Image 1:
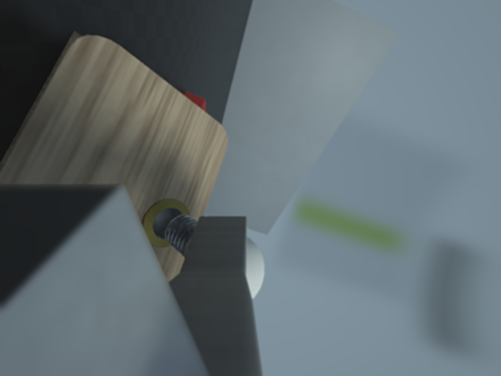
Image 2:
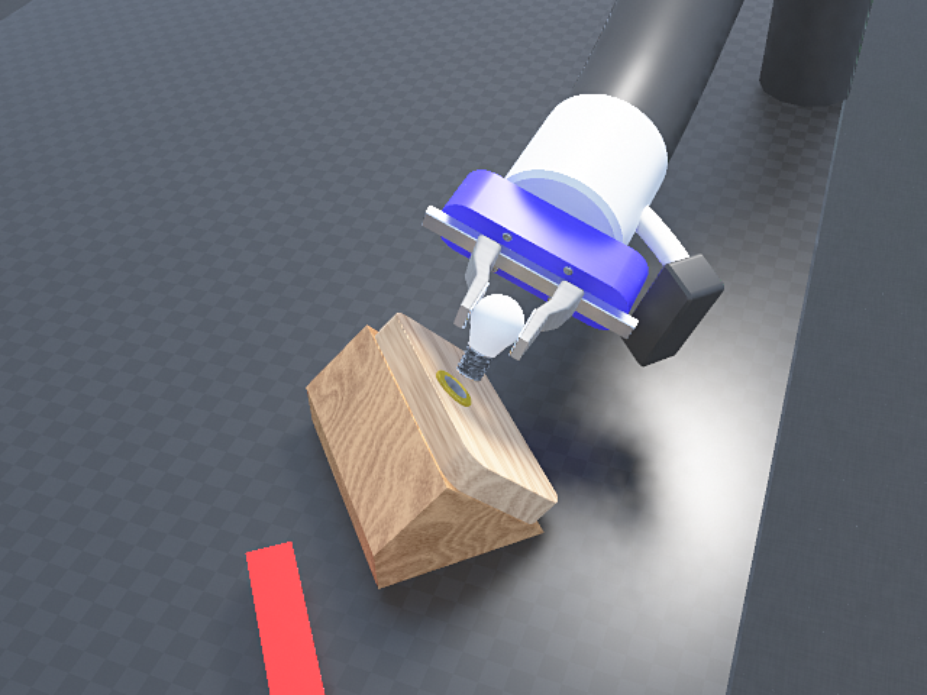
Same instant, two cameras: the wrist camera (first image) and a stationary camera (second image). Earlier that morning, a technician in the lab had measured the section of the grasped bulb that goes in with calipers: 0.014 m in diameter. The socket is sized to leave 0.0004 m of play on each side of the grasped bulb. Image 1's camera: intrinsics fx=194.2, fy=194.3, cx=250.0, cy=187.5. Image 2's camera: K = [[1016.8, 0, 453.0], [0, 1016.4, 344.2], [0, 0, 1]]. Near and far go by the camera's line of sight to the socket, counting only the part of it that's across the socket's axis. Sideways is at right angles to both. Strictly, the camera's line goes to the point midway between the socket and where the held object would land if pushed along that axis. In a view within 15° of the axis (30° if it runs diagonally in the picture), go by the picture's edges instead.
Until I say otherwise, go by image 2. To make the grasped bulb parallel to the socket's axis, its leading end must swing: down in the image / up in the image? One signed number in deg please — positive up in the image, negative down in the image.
17

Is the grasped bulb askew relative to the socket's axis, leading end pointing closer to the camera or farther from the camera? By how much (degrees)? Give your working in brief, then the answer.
If it were straight, the grasped bulb would be seen about 75° from end-on
It's seen about 75° from end-on
Its rear end leans 75 - 75 = 0°
So: 0°
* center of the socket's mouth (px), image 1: (169, 223)
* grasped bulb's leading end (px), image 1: (178, 228)
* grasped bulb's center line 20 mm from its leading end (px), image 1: (209, 253)
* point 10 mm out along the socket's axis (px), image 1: (179, 229)
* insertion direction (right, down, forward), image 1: [-0.73, -0.12, 0.67]
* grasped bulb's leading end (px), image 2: (468, 374)
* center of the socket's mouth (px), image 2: (455, 386)
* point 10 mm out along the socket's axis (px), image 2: (469, 373)
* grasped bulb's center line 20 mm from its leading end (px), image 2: (487, 339)
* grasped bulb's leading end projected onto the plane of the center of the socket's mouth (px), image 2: (455, 387)
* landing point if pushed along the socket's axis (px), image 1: (169, 223)

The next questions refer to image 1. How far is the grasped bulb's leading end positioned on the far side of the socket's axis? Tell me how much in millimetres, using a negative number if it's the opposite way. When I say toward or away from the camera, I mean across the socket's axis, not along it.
0.0
